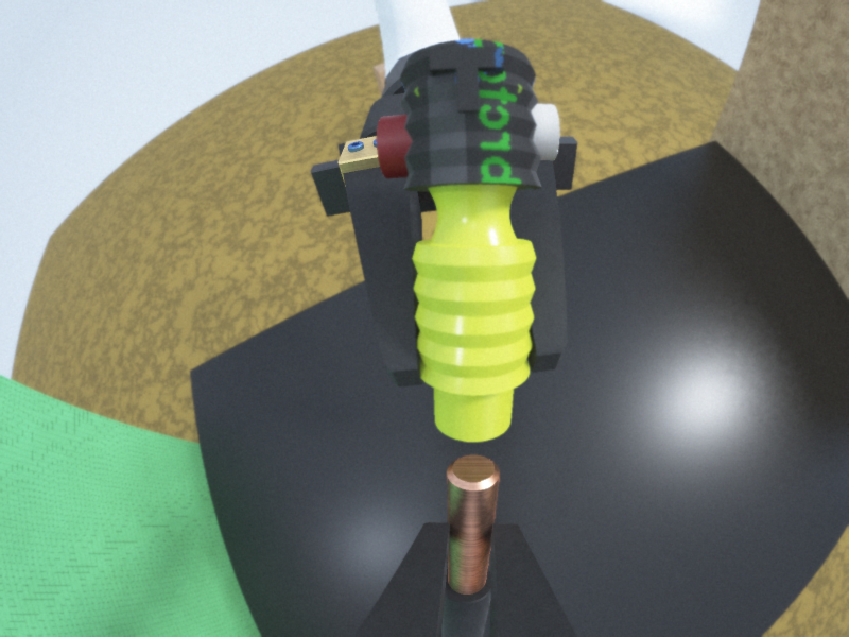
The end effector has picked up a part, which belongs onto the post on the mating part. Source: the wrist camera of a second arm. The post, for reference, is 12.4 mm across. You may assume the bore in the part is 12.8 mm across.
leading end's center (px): [472, 419]
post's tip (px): [473, 468]
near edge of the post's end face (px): [473, 482]
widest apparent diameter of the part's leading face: 75 px
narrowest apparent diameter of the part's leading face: 42 px
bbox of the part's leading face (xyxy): [435, 400, 510, 442]
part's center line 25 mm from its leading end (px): [474, 312]
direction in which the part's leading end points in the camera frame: [0.03, 0.96, 0.29]
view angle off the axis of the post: 48°
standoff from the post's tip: 11 mm
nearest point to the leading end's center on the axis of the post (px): [475, 429]
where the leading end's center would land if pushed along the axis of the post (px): [471, 457]
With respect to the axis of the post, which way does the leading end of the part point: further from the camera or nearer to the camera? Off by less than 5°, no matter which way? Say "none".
none
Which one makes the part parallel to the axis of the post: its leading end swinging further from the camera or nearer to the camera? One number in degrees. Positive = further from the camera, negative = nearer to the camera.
-1
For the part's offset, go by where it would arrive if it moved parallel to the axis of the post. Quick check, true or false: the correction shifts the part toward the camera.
True
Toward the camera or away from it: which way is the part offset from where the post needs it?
Away
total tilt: 1°
